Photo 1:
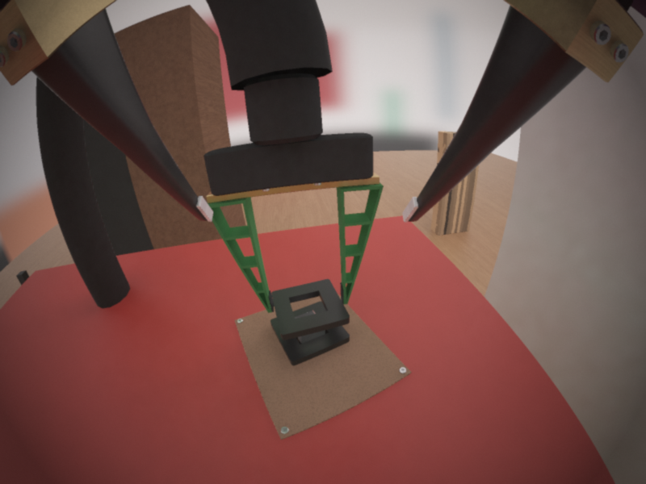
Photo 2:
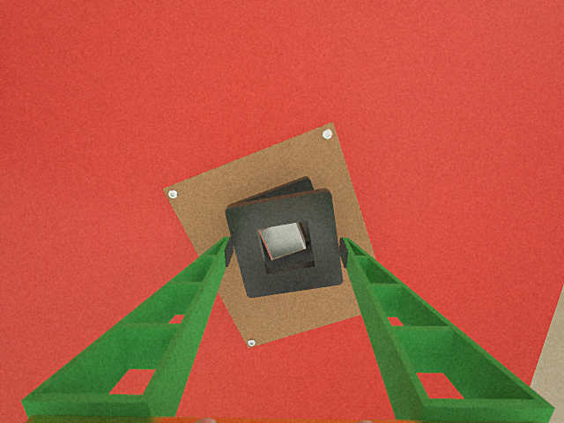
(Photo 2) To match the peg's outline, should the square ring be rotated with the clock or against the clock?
against
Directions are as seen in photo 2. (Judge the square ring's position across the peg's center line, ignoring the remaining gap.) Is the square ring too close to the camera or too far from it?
Too close
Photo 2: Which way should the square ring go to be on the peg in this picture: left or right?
left
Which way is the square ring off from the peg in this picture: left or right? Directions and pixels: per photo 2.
right
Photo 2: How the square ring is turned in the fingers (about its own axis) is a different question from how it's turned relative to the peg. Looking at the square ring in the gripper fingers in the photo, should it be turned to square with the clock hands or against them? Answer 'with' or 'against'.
with
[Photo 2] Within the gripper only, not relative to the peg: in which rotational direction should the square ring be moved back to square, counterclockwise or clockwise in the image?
Clockwise
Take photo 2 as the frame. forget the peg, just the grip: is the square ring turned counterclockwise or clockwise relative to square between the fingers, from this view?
counterclockwise
